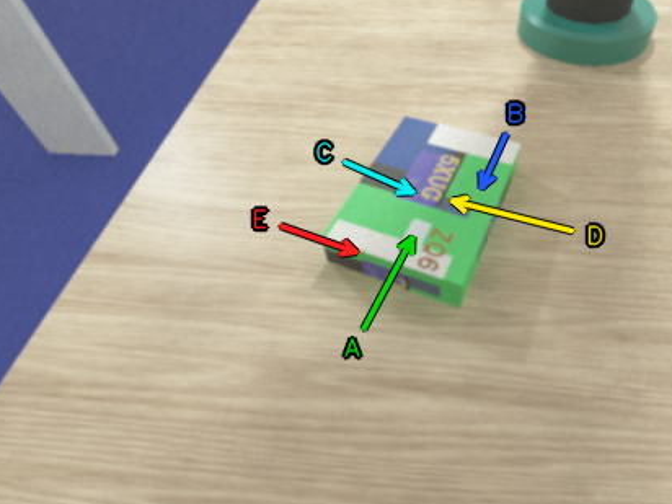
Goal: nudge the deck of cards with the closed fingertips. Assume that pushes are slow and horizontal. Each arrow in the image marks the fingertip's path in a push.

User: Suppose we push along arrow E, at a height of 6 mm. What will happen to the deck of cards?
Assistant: It slides, and turns counterclockwise by about 20° (seen from above).
